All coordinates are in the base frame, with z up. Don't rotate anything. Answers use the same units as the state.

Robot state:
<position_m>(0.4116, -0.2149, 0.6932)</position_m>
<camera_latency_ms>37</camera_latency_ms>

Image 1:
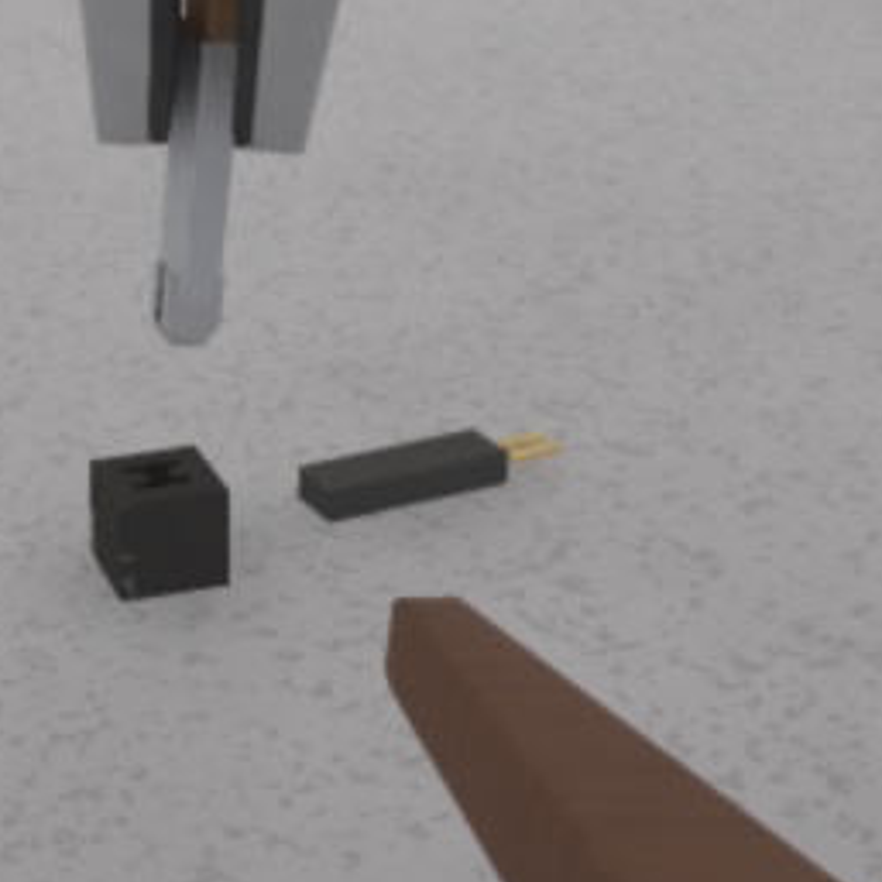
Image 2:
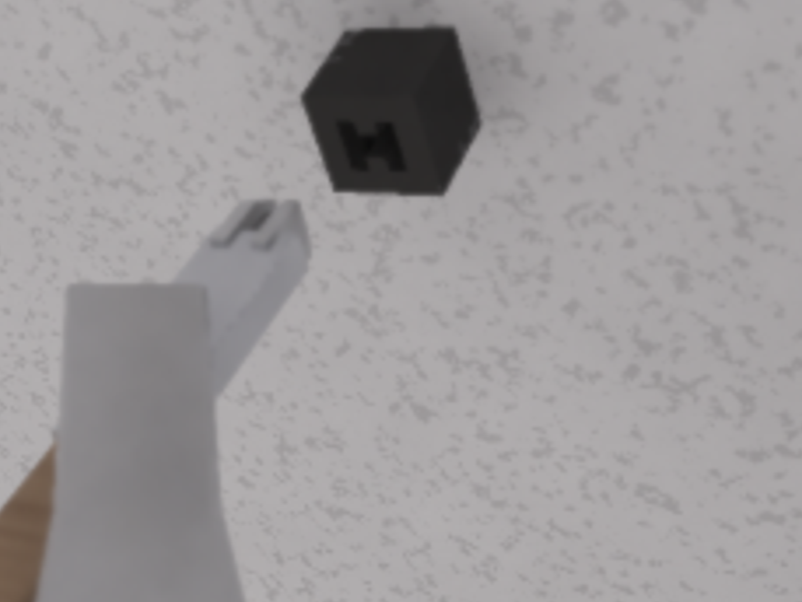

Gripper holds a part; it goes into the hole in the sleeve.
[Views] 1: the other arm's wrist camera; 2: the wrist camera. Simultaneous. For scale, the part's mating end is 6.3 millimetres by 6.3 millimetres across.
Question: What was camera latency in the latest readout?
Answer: 37 ms
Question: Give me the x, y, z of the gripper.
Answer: (0.4116, -0.2149, 0.6932)
